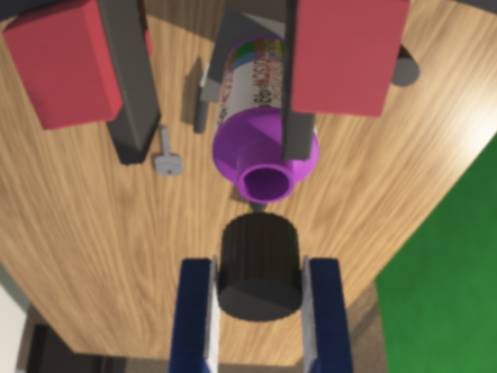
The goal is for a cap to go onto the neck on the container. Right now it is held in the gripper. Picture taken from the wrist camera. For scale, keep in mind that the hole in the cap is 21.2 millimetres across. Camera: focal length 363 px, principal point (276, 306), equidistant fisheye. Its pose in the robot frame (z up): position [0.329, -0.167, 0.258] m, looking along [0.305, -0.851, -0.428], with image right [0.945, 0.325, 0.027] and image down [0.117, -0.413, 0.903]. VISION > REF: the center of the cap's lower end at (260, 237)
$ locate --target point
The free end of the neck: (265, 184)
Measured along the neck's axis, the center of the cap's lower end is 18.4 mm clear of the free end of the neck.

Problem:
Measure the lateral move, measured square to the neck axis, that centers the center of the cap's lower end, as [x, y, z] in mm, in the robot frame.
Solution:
[0.0, 6.4, 0.0]
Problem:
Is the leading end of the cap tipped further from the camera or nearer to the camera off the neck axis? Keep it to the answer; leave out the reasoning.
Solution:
further
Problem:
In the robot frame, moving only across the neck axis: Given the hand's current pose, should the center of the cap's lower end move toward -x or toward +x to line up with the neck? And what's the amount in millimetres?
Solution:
0.0 mm
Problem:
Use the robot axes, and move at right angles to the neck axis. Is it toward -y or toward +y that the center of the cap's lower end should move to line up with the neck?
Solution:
+y
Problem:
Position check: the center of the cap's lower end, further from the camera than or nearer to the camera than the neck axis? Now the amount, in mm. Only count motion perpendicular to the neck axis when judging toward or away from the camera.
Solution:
further, 6.1 mm
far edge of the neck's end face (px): (265, 203)
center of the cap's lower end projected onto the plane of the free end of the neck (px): (260, 196)
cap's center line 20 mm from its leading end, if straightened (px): (260, 291)
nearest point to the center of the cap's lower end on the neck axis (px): (266, 226)
